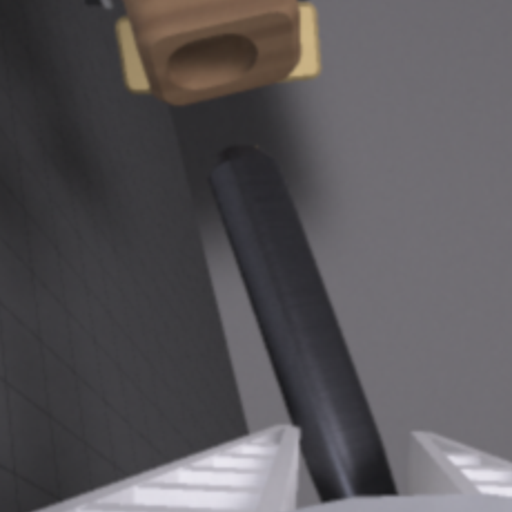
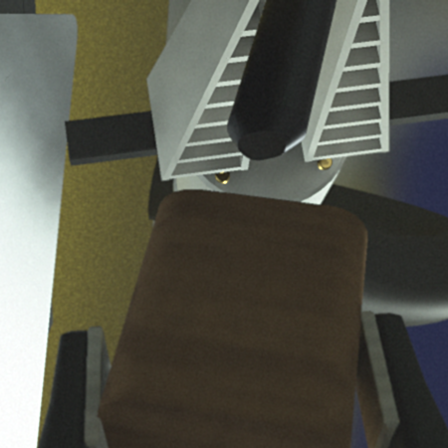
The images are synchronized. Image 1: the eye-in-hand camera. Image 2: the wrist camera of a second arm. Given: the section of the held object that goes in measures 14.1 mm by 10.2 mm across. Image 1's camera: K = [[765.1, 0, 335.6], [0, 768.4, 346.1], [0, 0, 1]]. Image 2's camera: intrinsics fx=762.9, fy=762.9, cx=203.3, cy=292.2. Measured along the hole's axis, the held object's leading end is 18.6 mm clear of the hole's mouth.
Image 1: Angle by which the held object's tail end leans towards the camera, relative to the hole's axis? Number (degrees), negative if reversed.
-3

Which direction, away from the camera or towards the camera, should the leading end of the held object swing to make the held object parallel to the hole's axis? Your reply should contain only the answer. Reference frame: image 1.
Away

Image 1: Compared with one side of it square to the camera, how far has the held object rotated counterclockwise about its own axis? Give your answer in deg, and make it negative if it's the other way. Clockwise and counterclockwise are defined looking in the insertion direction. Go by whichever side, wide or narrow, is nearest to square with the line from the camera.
-34

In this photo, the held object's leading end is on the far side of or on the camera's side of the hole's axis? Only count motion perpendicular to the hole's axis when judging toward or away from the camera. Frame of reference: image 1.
Far side

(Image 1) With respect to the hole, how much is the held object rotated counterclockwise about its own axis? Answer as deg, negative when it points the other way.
-29

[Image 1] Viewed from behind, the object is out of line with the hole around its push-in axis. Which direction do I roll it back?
Counterclockwise

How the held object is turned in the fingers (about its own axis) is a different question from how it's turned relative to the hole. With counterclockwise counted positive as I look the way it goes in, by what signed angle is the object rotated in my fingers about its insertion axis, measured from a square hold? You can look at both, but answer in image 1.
-29°

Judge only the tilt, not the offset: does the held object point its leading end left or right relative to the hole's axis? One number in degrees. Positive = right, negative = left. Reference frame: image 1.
-3

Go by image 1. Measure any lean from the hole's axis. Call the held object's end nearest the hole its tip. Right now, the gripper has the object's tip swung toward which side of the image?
Left

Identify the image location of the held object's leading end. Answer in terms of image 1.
(238, 154)

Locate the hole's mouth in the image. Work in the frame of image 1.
(212, 62)

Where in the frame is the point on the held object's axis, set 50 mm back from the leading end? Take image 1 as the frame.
(327, 406)

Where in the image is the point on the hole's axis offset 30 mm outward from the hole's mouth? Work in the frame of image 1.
(253, 199)

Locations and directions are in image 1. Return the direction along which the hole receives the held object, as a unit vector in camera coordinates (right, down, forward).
[-0.29, -0.91, 0.28]

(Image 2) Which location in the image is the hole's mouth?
(244, 241)

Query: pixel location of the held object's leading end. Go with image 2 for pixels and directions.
(261, 146)

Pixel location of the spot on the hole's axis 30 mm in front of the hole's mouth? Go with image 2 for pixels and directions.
(270, 115)

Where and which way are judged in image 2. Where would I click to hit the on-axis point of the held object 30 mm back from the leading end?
(292, 33)

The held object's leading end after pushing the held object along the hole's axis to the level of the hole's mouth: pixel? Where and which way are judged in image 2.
(244, 229)

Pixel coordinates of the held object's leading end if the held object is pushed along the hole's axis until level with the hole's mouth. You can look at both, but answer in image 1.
(213, 72)

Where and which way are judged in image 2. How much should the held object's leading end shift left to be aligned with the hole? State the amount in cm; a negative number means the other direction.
-0.05
